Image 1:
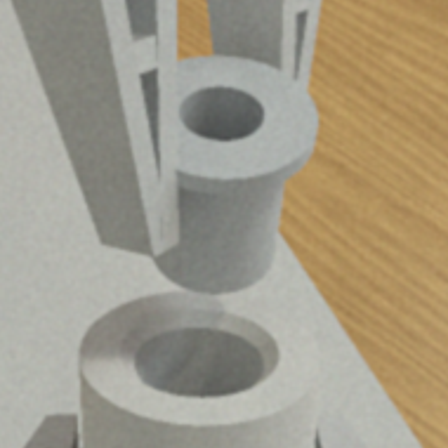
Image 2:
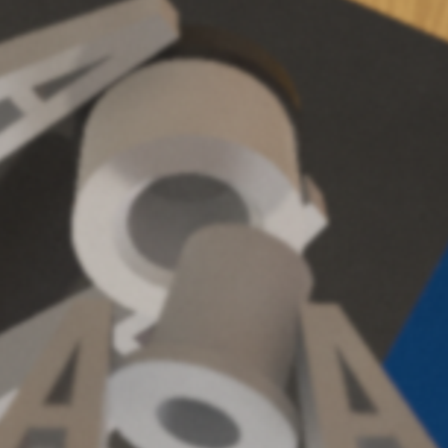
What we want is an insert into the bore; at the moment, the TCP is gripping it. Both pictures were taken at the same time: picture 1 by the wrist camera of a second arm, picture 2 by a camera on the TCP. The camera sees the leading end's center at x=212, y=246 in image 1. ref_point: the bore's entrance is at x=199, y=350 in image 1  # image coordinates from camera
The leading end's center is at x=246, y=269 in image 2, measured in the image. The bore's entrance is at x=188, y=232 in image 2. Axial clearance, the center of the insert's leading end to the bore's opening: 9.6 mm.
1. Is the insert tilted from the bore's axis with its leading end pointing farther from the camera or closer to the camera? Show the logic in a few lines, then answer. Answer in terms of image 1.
If it were straight, the insert would be seen about 63° from end-on
It's seen about 43° from end-on
Its tail end leans 63 - 43 = 20° closer to the camera, so its leading end points farther from the camera
Answer: Farther
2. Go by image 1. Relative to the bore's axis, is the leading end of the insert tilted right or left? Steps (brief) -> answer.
Leading end at x=212, y=246
10 mm back along its center line: x=217, y=181
If it were straight, that would be at x=214, y=163
The difference has a component of 2.6 px right
At about 9.4 px/mm, that's 2.6 / 9.4 = 0.3 mm
Its tail end leans asin(0.3 / 10) = 2° that way, so its leading end points left
Answer: Left
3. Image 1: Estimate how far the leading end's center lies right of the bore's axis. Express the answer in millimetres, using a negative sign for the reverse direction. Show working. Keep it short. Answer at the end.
Leading end at x=212, y=246, bore at x=199, y=350
Gap along the axis ≈ 9.6 mm
Pushed straight in, it lands at x=210, y=319
Its miss has a component of 10.3 px right
Scale that way ≈ 8.85 px/mm
Offset = 10.3 / 8.85 = 1.2 mm
Answer: 1.2
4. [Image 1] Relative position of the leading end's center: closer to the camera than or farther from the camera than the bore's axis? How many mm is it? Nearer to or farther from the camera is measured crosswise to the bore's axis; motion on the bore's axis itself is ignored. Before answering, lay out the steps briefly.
Image 1: leading end at x=212, y=246, bore at x=199, y=350
Image 2: leading end at x=246, y=269, bore at x=188, y=232
Let g be the gap along the axis, d the offset away from image 1's camera, and s the offset to the right in image 1
s ≈ 1.2 mm
In image 1 it looks 11.6 mm out along the axis: 0.84 g + 0.55 d = 11.6
In image 2 it looks 6.1 mm across the axis (right is positive): 0.85 d + 0.53 s = 6.1
Solving: g = 9.6 mm, d = 6.4 mm
Answer: Farther, 6.4 mm
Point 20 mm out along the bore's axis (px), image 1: x=203, y=183
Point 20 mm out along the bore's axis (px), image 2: x=189, y=355
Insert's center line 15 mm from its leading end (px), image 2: x=209, y=386
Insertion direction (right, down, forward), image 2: [0.04, -0.48, 0.88]
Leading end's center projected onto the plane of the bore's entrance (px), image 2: x=242, y=214
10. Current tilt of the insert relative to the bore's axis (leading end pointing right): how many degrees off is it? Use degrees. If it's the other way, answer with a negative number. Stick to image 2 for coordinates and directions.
16
